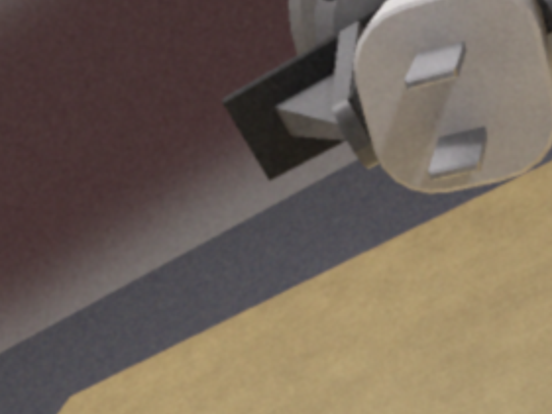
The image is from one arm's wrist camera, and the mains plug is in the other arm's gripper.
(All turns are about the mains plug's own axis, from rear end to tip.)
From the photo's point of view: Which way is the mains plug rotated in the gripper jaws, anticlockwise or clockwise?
clockwise

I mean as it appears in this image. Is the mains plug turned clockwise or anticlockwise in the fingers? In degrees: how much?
clockwise, 14°

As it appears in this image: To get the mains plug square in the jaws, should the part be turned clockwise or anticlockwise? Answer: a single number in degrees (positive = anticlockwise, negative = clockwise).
+14

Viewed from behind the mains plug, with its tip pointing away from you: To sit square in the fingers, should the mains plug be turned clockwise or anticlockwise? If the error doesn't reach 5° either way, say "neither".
clockwise
